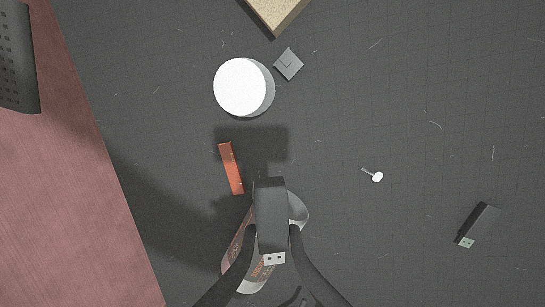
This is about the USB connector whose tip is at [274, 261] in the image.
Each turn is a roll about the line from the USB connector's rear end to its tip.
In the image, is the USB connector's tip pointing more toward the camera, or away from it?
away
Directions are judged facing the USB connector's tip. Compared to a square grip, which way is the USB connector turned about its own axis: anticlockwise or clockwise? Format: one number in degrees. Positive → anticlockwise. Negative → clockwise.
-6
